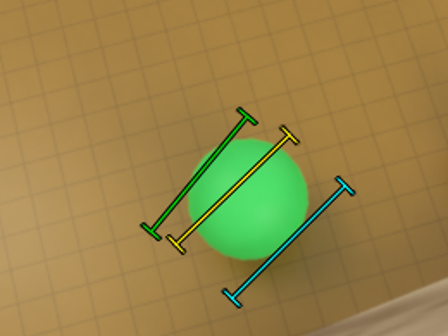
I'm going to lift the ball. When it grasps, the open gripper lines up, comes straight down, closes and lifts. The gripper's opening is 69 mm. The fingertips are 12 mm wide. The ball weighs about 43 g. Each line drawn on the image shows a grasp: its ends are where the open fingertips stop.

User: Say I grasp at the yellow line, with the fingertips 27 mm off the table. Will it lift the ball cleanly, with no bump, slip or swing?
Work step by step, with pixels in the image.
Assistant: Open fingertips: (176, 244) and (289, 135)
Way in: clear.
The fingers overlap it by 24 mm from their tips.
Width at the pads: 50 mm
Once gripped, the pads press on it about 15° from head-on.
Weight: about 43 g
Center of mass: (248, 199), 8 mm horizontally from the middle of where it's gripped
The pads can hold that.
Answer: Yes.
